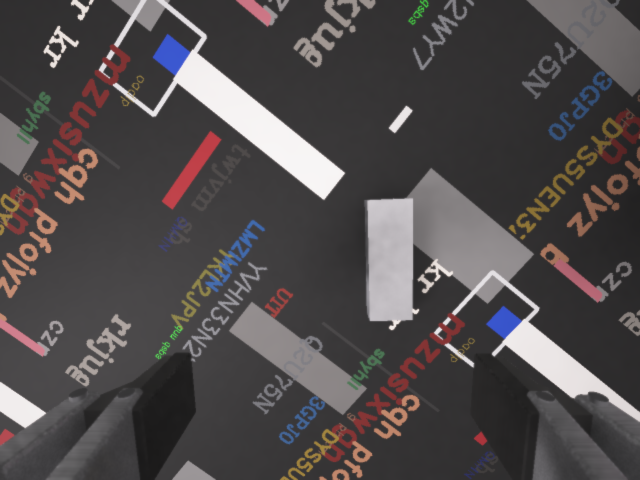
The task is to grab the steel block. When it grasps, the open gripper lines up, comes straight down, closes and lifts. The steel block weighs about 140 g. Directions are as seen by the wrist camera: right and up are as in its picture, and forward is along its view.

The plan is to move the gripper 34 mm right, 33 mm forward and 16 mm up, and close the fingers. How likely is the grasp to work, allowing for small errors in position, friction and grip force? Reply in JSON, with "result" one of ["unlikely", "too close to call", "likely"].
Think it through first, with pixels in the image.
Open fingertips: (286, 321) and (504, 321)
Their height above the table: 21 mm
Way in: clear.
Between the pads: nothing. They close 8 mm short of it.
Answer: {"result": "unlikely"}

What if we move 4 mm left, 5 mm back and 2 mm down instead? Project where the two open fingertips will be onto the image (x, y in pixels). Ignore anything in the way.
(177, 394) and (467, 396)

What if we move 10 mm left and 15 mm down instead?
(170, 419) and (447, 422)

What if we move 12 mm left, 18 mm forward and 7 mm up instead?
(184, 349) and (423, 349)

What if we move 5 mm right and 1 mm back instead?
(205, 383) and (484, 385)

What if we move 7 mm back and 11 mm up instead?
(186, 361) and (480, 362)
